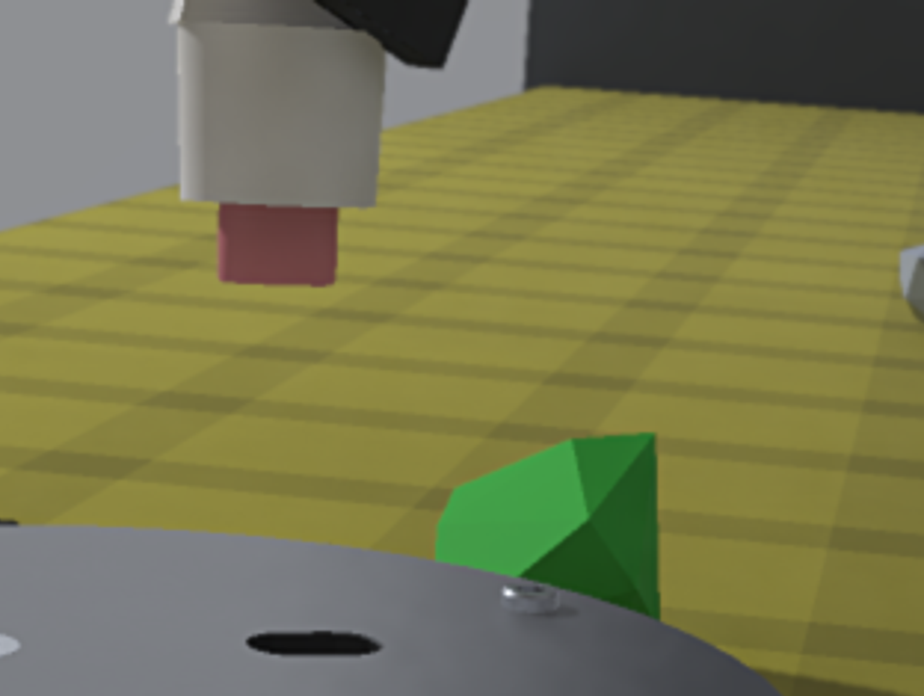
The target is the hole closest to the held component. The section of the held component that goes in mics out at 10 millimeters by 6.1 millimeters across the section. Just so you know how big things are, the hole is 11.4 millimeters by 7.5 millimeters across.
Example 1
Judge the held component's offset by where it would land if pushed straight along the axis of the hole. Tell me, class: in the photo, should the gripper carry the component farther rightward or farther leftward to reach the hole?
It should carry it farther rightward.
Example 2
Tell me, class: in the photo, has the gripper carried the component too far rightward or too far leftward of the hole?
It has carried it too far leftward.
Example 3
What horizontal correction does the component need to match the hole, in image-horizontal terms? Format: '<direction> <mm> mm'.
right 4 mm
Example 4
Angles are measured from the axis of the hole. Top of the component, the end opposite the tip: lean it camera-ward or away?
Camera-ward
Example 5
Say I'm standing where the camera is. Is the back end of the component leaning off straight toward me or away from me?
Away
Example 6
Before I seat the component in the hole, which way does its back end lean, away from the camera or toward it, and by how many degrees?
Away from the camera, by 4 degrees.
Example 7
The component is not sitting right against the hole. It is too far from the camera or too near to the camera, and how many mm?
Too far from the camera, by 3 mm.
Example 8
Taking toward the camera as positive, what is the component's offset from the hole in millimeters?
-3 mm
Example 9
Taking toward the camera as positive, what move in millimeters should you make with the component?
3 mm
